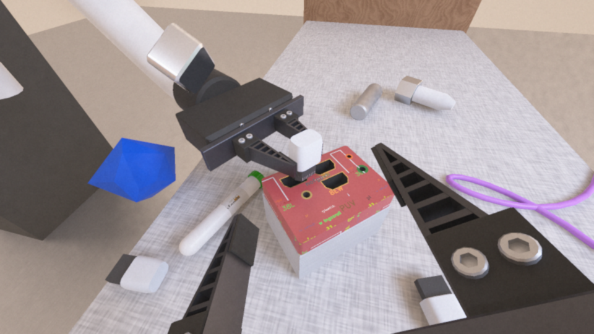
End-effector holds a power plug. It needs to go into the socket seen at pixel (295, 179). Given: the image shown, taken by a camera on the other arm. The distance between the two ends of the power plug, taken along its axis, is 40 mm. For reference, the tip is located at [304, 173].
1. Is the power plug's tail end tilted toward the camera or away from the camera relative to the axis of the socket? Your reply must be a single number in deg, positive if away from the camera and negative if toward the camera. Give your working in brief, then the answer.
If it were straight, the power plug would be seen about 43° from end-on
It's seen about 44° from end-on
Its tail end leans 44 - 43 = 1° away from the camera, so its tip points toward the camera
Answer: 1
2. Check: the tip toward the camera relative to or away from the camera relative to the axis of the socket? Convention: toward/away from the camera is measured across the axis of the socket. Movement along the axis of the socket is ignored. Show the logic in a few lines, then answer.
Tip at [304, 173], socket at [295, 179]
Gap along the axis ≈ 0.5 mm
Pushed straight in, it lands at [304, 174]
Its miss has a component of 5.5 px away from the camera
Scale that way ≈ 0.85 px/mm
Offset = 5.5 / 0.85 = 6.5 mm
Answer: Away
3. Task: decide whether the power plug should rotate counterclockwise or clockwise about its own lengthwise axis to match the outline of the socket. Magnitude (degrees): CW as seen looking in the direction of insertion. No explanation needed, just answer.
Clockwise, 10°
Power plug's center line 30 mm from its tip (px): [305, 147]
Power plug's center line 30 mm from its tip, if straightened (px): [305, 148]
